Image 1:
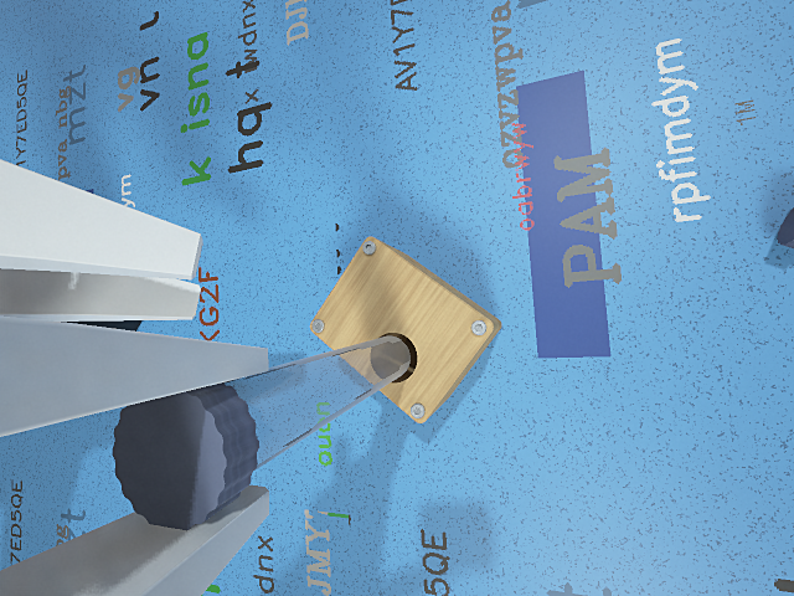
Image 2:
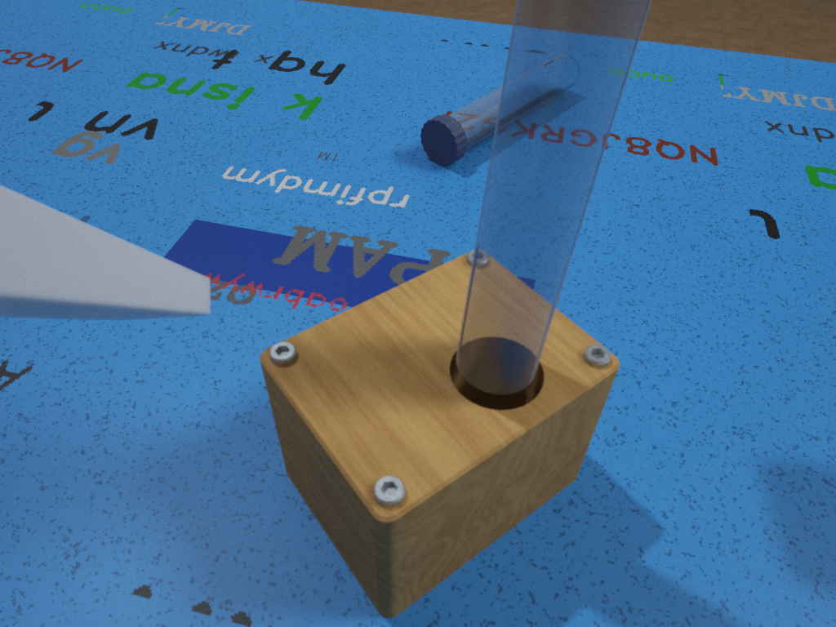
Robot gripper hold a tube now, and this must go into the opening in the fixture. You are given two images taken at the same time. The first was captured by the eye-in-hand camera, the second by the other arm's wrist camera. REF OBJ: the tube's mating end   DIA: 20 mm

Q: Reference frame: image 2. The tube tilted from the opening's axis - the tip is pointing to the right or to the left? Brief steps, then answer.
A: Tip at (495, 365)
50 mm back along its center line: (535, 197)
If it were straight, that would be at (523, 199)
The difference has a component of 11.4 px to the right
At about 5.17 px/mm, that's 11.4 / 5.17 = 2.2 mm
Its back end leans asin(2.2 / 50) = 3° that way, so its tip points to the left
Final answer: Left
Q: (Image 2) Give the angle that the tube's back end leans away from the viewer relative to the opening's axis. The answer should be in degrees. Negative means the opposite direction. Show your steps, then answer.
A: If it were straight, the tube would be seen about 41° from end-on
It's seen about 42° from end-on
Its back end leans 42 - 41 = 1° away from the viewer, so its tip points toward the viewer
Final answer: 1
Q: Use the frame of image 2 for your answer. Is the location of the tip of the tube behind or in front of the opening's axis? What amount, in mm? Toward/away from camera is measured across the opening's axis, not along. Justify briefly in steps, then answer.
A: Image 2: tip at (495, 365), opening at (496, 371)
Image 1: tip at (390, 356), opening at (393, 357)
Let g be the gap along the axis, d the offset away from image 2's camera, and s the offset to the right in image 2
s ≈ -0.6 mm
In image 2 it looks 1.4 mm out along the axis: 0.65 g + 0.76 d = 1.4
In image 1 it looks 1.2 mm out along the axis: 0.35 g - 0.92 d + 0.2 s = 1.2
Solving: g = 2.7 mm, d = -0.4 mm
Final answer: 0.4 mm in front
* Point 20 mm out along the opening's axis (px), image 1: (377, 362)
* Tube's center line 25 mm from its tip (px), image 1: (371, 365)
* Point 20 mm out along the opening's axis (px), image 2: (506, 316)
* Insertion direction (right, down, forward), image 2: [-0.03, 0.71, 0.70]
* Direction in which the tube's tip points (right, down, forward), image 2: [-0.07, 0.72, 0.69]
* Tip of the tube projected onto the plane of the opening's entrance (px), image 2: (494, 372)
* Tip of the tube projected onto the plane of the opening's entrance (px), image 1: (392, 356)
